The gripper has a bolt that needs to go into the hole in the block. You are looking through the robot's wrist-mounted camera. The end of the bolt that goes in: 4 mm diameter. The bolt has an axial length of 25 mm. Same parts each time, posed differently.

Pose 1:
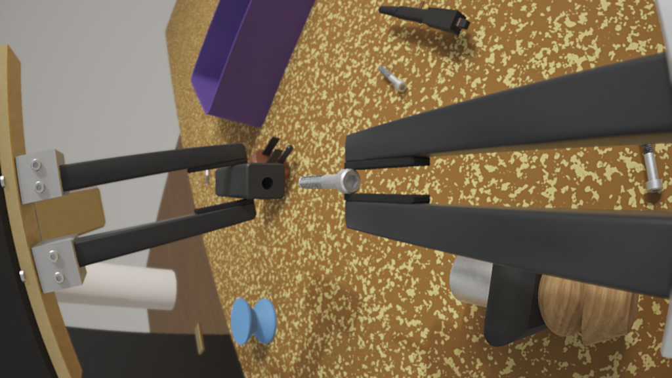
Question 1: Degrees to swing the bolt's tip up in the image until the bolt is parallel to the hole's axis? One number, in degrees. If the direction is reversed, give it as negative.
0
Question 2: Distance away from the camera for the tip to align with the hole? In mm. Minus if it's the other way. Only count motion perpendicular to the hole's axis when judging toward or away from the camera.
0.0
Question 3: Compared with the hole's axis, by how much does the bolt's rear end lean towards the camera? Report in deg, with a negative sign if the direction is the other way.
0
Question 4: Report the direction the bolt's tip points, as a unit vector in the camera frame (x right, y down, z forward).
[-0.52, 0.00, 0.85]

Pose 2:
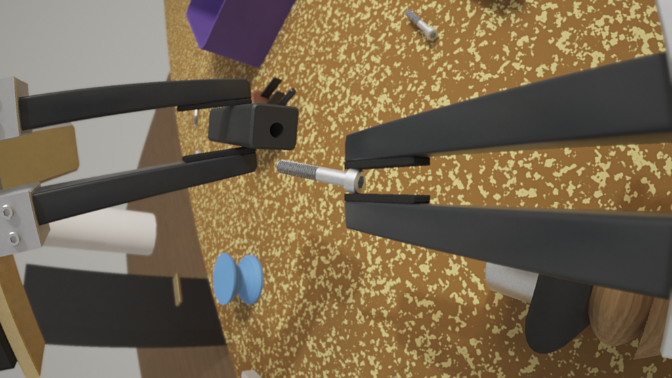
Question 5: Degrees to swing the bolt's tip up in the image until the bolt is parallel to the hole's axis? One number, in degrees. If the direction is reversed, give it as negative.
0
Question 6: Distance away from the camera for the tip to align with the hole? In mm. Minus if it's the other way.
0.8
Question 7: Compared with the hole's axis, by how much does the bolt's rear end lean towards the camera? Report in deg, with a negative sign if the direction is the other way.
-26
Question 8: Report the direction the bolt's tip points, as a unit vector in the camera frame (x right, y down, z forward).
[-0.85, -0.19, 0.49]

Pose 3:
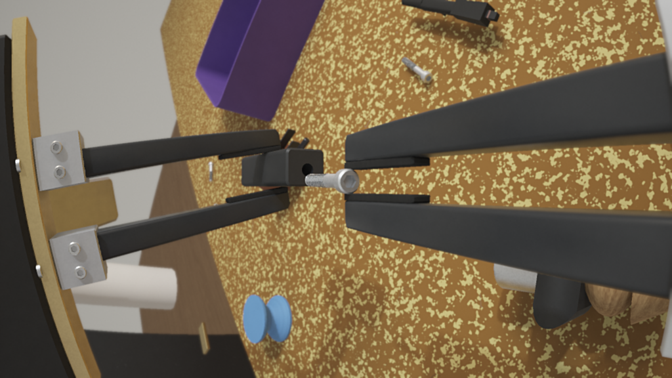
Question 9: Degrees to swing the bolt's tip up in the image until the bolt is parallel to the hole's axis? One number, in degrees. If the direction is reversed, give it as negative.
-1
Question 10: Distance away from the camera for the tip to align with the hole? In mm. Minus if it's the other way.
8.8
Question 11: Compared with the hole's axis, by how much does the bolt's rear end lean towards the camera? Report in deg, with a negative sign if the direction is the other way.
8
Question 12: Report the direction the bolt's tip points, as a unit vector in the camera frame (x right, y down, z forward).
[-0.43, -0.03, 0.90]

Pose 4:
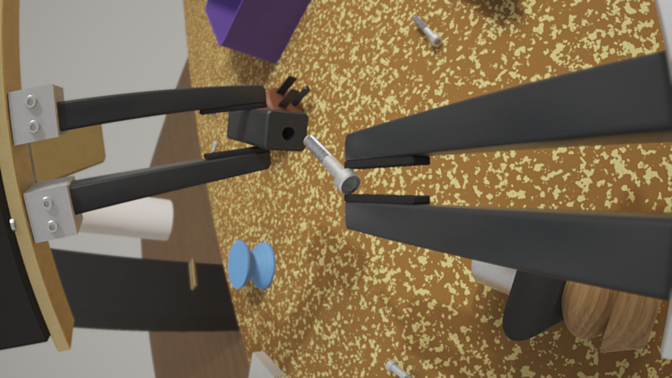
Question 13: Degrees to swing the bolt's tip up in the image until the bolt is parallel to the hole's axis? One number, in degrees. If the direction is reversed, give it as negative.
-21
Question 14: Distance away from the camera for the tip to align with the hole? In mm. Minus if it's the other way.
0.9
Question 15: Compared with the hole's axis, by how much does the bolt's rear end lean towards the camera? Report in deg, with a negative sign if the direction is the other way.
-2
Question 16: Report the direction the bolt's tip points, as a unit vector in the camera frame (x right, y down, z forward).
[-0.45, -0.53, 0.72]

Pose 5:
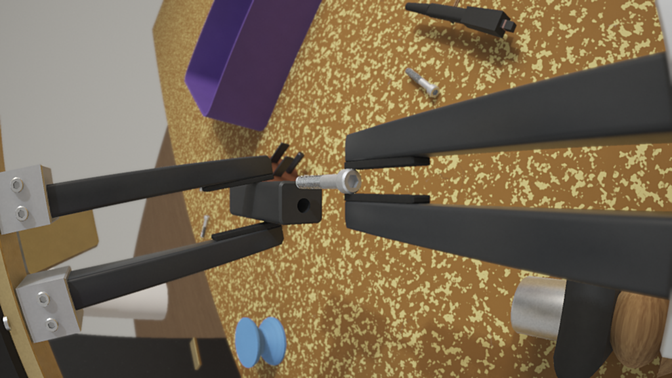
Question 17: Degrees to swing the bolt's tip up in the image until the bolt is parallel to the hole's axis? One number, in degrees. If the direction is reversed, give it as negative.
0
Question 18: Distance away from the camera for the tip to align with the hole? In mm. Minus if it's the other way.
3.0
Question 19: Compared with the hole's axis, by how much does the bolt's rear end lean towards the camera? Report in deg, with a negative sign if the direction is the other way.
-1
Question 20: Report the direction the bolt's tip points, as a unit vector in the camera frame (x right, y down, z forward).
[-0.57, 0.00, 0.82]

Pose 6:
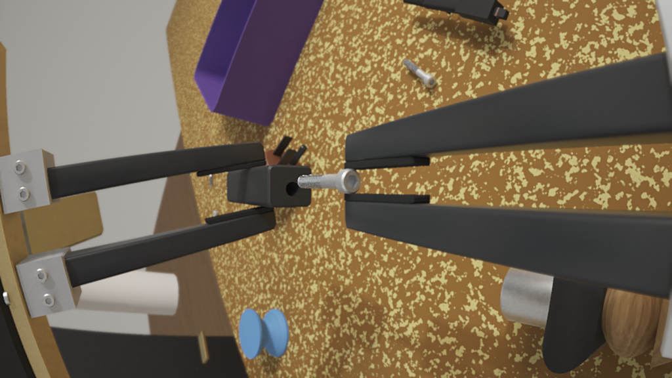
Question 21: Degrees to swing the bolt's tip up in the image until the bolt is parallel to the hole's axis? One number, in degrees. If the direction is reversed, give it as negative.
0
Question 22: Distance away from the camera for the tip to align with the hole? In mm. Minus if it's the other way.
0.1
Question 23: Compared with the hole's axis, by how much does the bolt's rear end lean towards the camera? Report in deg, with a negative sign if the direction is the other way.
-1
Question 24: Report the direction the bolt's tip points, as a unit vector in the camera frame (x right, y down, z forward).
[-0.54, -0.01, 0.84]

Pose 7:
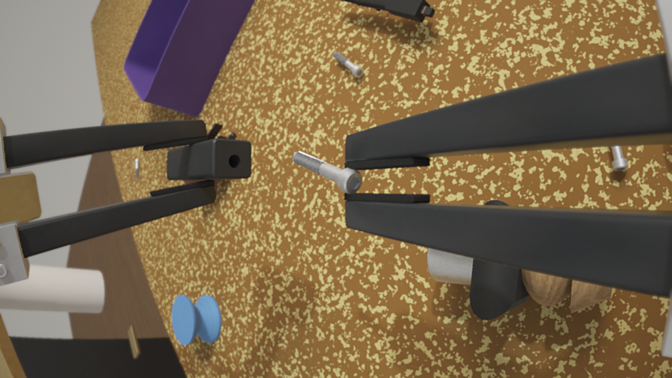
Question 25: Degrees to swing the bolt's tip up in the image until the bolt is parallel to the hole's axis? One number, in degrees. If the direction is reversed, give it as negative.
-17
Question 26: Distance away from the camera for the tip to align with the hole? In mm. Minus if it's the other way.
-5.9
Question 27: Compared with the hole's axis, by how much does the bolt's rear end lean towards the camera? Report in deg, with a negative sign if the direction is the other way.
6
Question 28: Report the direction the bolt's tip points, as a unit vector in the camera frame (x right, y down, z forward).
[-0.61, -0.31, 0.73]

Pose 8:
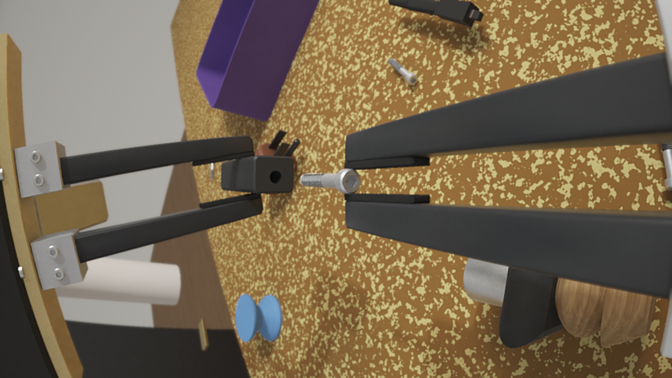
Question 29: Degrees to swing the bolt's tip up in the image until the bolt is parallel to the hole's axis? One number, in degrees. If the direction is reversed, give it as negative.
-1
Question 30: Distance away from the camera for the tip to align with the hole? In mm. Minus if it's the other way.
-0.1
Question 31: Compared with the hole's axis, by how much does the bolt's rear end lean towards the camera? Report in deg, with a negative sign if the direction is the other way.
1
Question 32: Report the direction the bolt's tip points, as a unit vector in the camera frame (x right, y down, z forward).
[-0.50, -0.03, 0.86]
